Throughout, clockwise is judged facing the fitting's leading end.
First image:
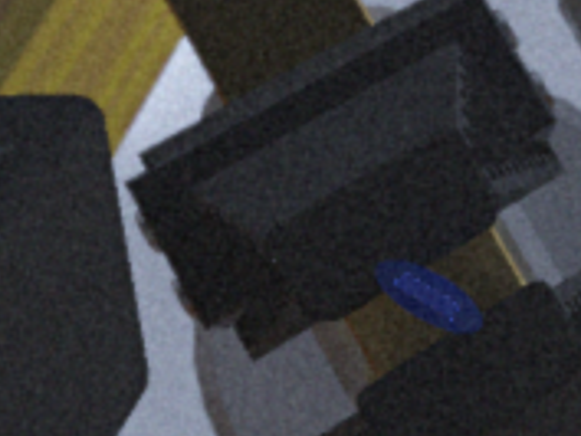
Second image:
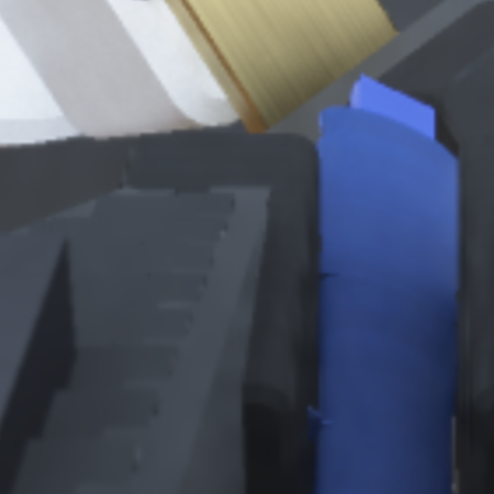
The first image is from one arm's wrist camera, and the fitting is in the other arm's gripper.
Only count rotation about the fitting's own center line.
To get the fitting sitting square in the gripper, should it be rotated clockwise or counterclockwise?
clockwise
